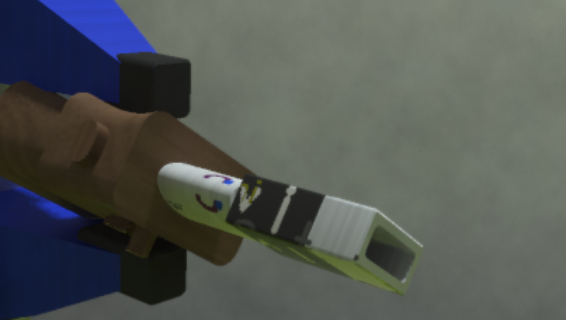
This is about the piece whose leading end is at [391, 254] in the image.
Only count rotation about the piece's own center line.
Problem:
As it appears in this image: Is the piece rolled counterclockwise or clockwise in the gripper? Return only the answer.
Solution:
Clockwise
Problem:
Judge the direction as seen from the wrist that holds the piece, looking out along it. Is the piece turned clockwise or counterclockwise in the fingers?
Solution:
Counterclockwise
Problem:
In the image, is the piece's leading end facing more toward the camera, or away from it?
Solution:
Toward
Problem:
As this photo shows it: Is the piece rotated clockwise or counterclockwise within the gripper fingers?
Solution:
Clockwise
